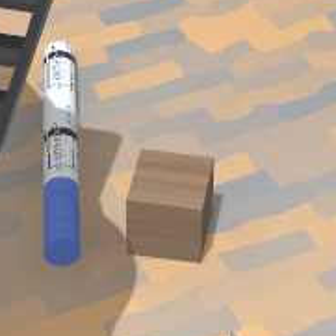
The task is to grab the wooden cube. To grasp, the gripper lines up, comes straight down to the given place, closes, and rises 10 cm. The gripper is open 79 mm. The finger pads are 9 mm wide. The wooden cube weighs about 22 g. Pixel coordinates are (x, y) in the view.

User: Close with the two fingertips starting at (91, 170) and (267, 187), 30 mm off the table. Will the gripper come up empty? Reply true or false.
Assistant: false
